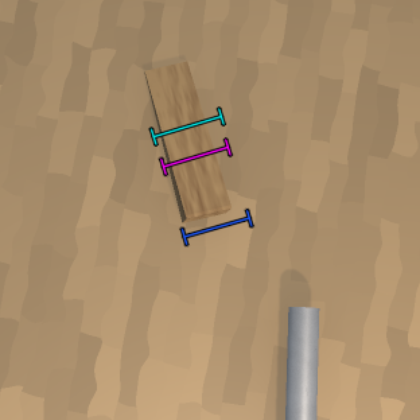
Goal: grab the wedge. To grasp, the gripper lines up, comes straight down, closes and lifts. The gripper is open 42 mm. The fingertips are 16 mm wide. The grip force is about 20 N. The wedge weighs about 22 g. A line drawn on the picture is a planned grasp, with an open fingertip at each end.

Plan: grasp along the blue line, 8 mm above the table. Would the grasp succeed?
No
